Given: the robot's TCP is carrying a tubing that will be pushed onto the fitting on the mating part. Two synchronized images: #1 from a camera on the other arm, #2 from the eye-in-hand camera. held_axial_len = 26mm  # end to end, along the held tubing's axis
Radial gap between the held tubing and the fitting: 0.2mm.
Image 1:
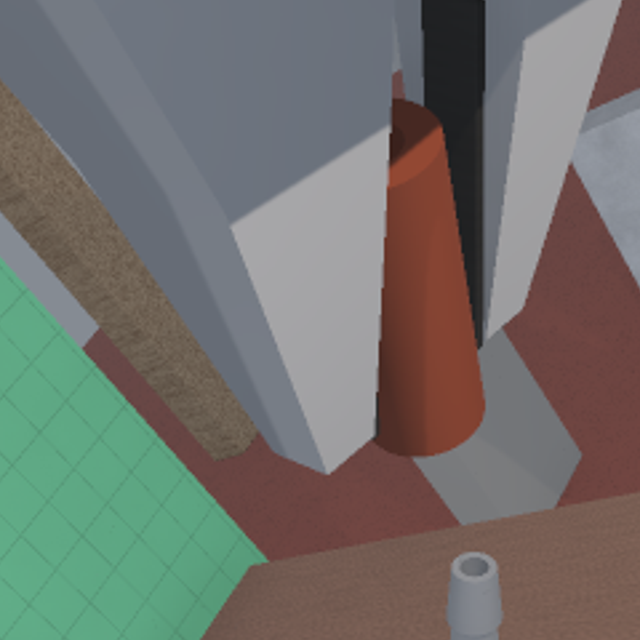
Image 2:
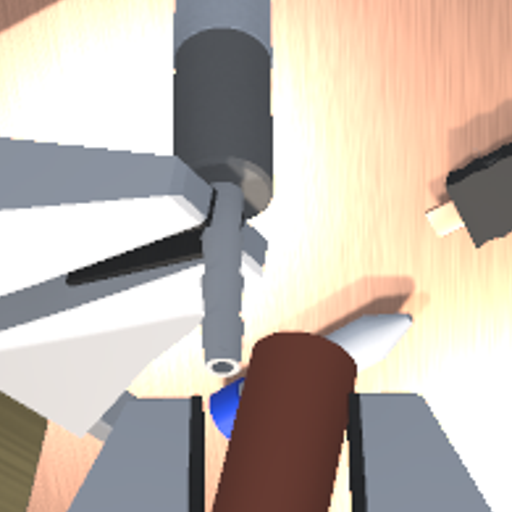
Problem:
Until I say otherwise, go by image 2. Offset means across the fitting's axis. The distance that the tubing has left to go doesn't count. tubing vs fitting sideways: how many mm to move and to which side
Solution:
9 mm, left
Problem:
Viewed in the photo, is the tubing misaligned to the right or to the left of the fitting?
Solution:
Right
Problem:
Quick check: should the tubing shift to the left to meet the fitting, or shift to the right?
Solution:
It should shift to the left.
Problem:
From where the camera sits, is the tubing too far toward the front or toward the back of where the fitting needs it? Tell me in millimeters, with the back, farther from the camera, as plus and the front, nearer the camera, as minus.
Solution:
-11 mm
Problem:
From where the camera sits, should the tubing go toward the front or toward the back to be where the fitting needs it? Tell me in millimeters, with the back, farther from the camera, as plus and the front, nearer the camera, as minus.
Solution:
+11 mm
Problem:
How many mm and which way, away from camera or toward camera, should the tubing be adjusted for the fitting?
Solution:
11 mm away from the camera.
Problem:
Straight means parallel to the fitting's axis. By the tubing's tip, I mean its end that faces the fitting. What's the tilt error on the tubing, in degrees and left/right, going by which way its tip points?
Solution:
13° right
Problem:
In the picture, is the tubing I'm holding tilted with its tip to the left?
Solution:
No
